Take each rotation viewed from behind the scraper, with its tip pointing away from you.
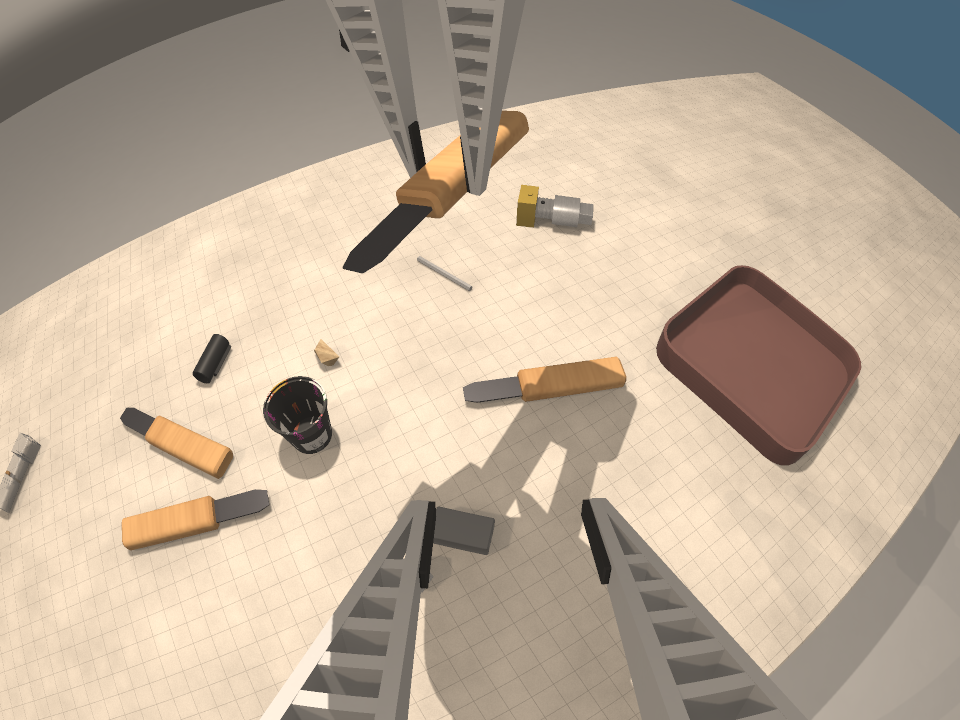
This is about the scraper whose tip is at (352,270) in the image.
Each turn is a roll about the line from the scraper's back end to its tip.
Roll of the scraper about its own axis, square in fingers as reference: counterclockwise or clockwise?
Clockwise
